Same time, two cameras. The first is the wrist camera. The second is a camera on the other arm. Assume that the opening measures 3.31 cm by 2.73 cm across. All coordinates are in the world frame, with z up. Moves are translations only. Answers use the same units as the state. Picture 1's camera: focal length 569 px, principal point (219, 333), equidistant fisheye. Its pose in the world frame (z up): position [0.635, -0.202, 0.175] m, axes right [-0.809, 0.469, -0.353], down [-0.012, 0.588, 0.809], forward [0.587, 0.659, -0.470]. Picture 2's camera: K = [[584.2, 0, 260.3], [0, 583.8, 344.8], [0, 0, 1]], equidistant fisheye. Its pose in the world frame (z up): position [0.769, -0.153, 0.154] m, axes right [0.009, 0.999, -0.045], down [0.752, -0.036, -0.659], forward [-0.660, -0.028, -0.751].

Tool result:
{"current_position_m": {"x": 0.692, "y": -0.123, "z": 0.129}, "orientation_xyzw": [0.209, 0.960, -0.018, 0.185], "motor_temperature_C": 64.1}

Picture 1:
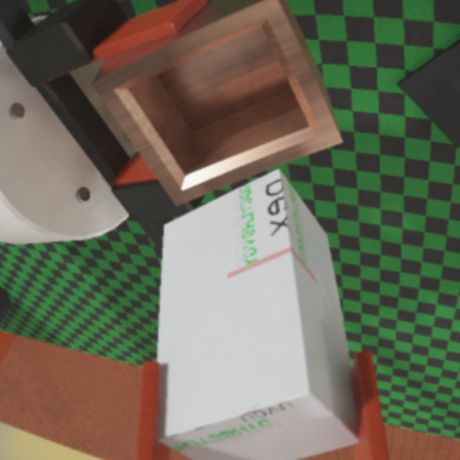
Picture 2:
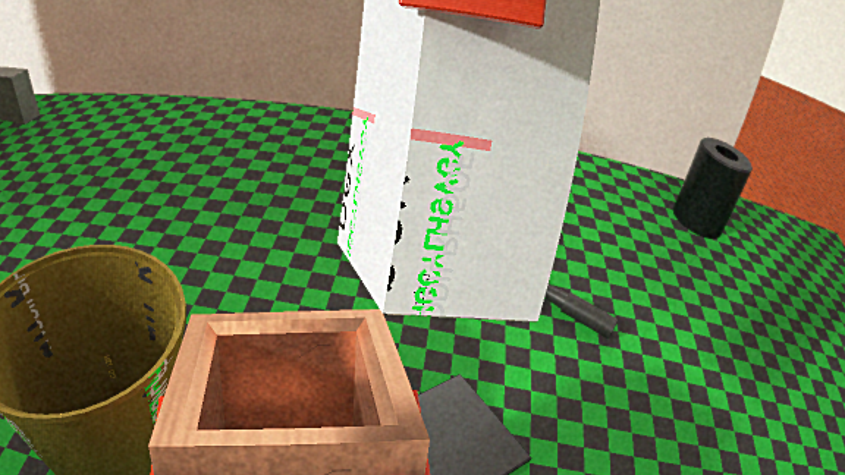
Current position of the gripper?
{"x": 0.692, "y": -0.123, "z": 0.129}
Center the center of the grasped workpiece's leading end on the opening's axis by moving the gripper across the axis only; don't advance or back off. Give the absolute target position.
{"x": 0.688, "y": -0.145, "z": 0.127}
